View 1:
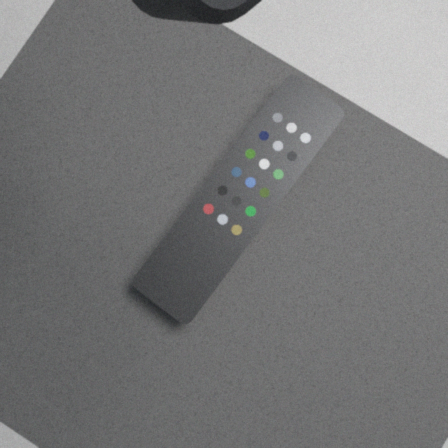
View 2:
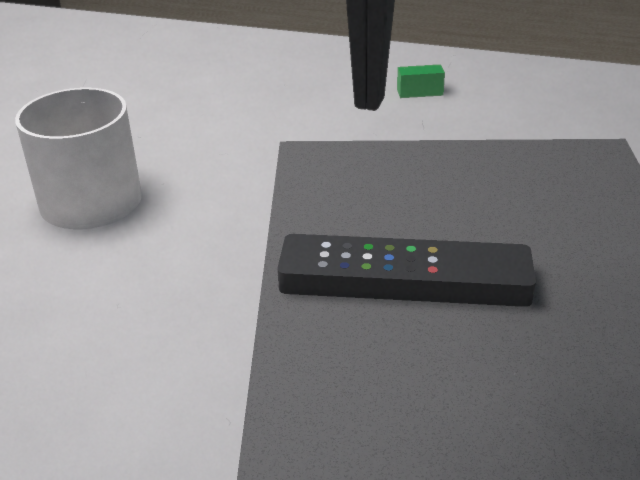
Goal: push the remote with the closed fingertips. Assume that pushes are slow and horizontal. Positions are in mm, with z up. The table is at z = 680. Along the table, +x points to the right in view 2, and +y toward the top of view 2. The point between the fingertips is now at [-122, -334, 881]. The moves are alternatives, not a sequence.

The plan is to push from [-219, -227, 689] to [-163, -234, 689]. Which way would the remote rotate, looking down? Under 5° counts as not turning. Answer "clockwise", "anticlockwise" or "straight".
straight

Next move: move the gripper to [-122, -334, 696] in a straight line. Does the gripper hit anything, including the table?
No

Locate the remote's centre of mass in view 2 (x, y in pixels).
[404, 268]

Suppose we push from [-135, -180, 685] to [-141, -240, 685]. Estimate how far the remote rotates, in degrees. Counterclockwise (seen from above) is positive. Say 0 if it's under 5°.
27

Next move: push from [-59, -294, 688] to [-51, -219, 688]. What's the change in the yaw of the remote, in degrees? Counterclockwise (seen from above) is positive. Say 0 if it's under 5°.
24

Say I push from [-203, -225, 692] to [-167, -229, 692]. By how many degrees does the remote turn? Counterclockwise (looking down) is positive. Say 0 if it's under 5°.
0
